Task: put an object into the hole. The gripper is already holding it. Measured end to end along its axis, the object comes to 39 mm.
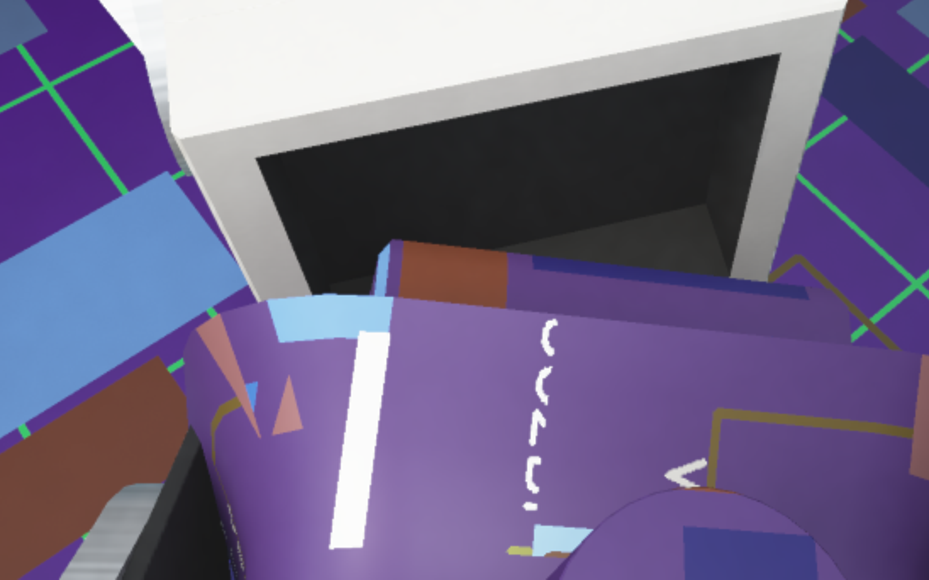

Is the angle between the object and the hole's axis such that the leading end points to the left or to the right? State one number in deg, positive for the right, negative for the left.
+14

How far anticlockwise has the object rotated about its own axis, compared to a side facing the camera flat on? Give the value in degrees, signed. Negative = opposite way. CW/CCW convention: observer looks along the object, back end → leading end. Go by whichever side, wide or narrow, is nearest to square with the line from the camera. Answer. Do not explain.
-12

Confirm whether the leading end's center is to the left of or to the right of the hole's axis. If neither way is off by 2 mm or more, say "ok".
ok

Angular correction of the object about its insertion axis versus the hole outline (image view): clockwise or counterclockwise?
counterclockwise
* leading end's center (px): (569, 347)
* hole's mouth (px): (533, 227)
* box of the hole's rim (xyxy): [254, 52, 781, 363]
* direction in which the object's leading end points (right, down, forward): [0.01, -0.83, 0.56]
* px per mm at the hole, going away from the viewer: 5.8
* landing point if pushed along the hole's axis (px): (542, 238)
